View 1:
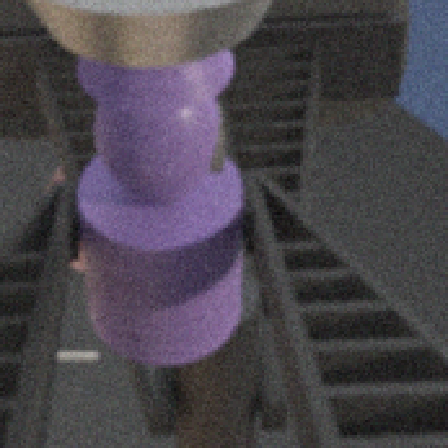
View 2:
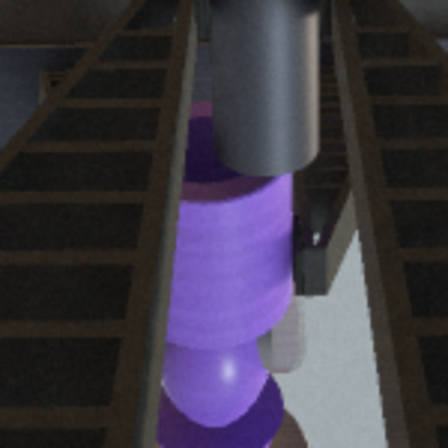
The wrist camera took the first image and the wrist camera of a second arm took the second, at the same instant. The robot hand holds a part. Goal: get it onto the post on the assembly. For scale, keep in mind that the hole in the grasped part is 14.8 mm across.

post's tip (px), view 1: (214,293)
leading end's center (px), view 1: (164,302)
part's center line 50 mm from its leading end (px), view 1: (153,21)
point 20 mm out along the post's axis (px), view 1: (214,193)
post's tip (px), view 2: (266,144)
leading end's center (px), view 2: (207,148)
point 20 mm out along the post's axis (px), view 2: (268,274)
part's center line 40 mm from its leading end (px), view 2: (214,387)
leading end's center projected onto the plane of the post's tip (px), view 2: (206,124)
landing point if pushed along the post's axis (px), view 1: (165,319)
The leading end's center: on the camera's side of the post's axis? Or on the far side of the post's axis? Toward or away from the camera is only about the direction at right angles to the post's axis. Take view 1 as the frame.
camera's side
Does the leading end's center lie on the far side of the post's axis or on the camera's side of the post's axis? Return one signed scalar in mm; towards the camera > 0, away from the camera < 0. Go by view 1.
+5.2
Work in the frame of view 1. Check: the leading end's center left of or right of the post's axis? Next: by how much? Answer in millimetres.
left, 7.7 mm
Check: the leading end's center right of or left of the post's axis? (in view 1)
left
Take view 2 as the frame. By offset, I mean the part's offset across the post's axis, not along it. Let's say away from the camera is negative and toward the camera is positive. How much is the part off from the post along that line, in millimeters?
-5.0 mm
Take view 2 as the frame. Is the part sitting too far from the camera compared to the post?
Yes
